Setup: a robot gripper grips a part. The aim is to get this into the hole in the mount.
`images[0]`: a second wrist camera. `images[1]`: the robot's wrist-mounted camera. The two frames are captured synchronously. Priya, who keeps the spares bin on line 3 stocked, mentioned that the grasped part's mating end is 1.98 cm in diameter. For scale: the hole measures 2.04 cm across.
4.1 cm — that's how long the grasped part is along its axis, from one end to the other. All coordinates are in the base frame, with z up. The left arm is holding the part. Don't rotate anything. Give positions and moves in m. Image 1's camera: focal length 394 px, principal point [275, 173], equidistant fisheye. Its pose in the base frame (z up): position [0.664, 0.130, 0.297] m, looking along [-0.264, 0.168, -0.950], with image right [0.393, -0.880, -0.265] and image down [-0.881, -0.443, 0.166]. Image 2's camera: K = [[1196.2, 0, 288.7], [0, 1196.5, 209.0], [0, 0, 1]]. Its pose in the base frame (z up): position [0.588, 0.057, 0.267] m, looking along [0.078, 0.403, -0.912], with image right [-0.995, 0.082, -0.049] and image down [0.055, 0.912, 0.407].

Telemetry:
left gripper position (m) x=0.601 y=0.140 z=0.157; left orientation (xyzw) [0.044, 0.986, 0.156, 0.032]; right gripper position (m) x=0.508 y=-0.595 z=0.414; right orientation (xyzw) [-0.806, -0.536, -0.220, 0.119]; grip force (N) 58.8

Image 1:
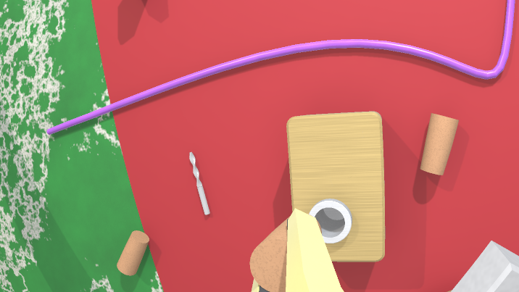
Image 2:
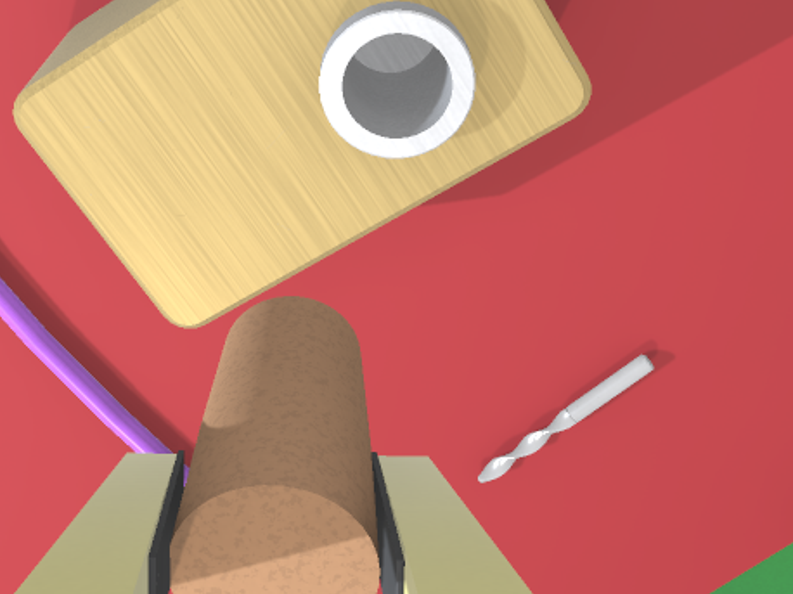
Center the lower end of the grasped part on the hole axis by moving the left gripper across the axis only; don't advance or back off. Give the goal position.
x=0.584 y=0.130 z=0.157
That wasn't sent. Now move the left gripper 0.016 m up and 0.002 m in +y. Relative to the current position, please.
x=0.000 y=0.002 z=0.016
